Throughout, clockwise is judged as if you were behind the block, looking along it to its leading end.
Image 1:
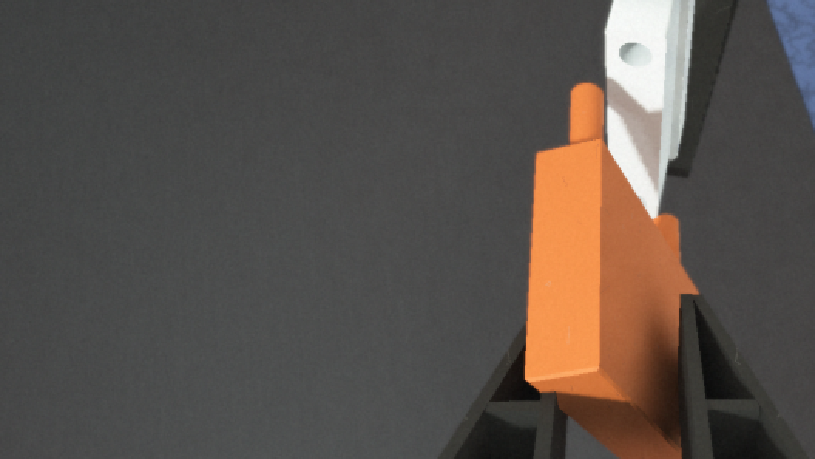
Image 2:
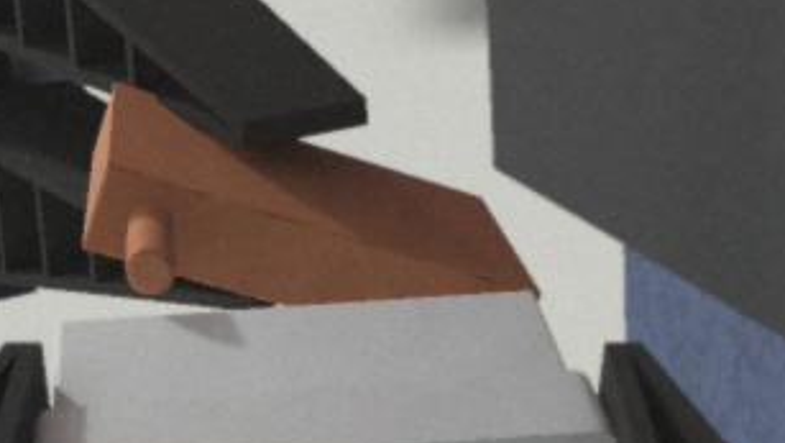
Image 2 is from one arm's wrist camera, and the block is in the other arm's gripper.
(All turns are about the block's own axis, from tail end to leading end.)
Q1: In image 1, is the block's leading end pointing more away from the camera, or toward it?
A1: Away
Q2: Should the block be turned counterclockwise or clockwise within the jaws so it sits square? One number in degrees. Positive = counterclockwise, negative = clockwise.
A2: -21
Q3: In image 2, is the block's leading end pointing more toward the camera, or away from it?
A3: Toward
